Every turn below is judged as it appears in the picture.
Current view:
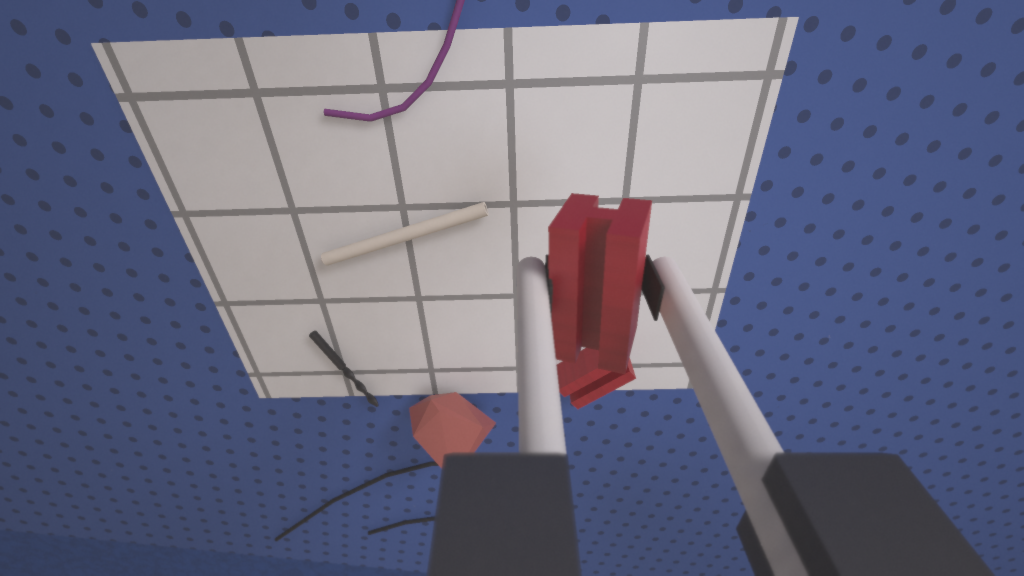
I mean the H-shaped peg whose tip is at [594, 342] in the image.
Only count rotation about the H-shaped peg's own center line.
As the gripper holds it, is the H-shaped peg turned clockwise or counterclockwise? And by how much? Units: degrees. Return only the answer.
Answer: 21° clockwise
